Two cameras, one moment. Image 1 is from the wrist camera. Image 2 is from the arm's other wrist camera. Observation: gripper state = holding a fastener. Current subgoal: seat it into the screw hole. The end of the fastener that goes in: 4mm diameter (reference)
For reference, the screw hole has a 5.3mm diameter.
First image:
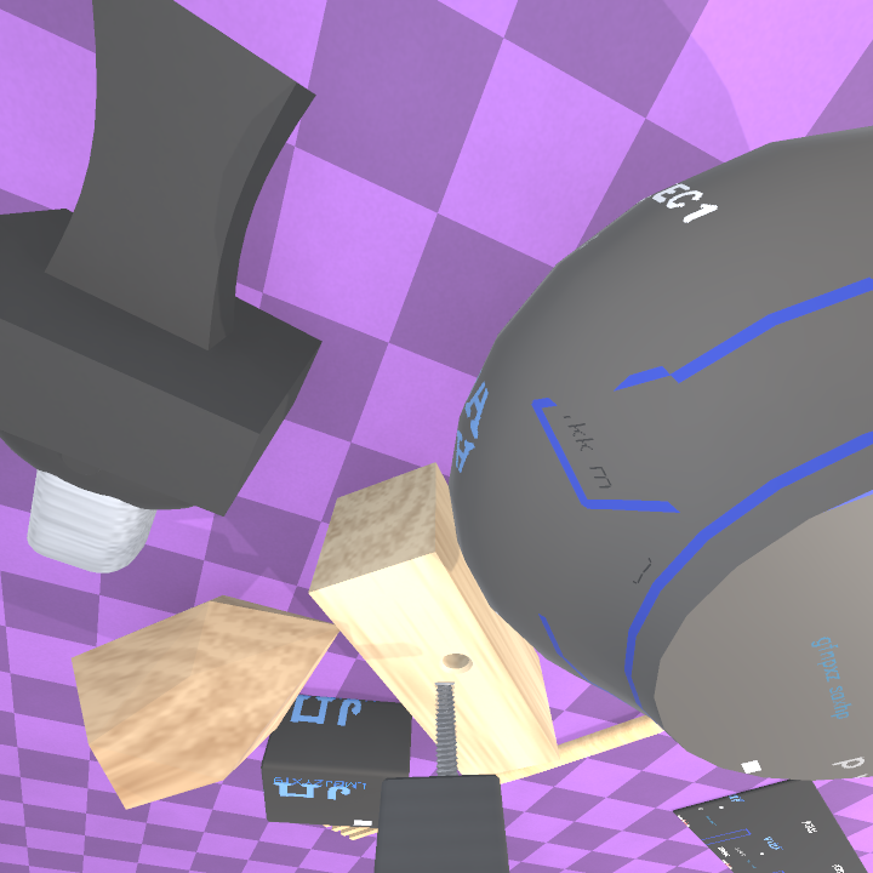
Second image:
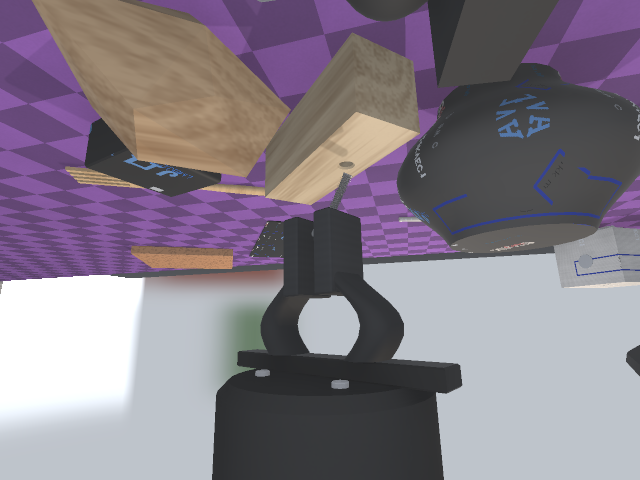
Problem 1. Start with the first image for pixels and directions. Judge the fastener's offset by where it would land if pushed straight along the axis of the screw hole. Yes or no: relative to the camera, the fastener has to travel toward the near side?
No

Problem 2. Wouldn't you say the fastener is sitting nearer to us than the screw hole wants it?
Yes

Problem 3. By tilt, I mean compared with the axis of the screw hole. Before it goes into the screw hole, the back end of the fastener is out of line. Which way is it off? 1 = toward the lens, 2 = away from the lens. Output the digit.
2

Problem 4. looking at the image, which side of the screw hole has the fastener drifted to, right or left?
left

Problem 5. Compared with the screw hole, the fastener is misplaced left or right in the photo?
Left
